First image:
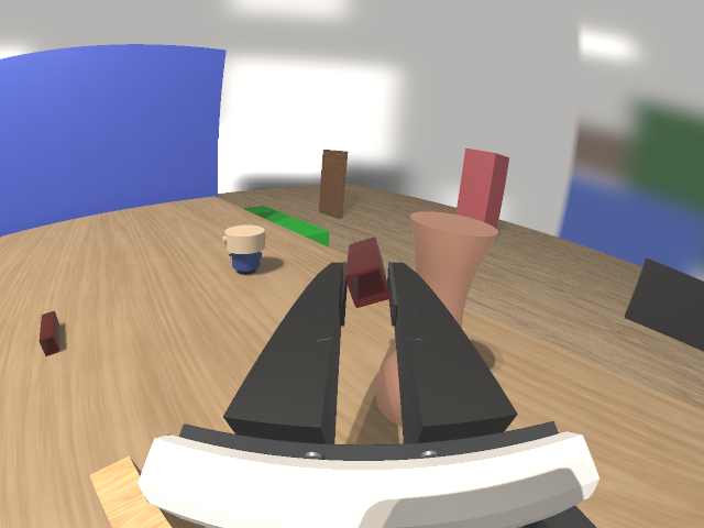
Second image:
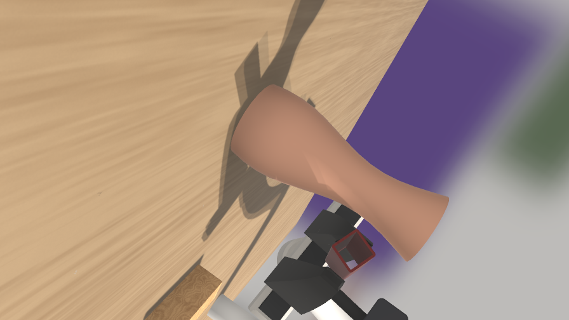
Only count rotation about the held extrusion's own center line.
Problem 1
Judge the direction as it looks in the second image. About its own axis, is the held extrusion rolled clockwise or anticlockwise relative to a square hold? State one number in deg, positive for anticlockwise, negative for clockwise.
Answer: -17

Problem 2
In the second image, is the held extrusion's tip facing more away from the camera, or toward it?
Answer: toward

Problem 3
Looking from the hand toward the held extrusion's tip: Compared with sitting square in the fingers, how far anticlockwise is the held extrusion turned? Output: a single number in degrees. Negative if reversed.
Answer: 17
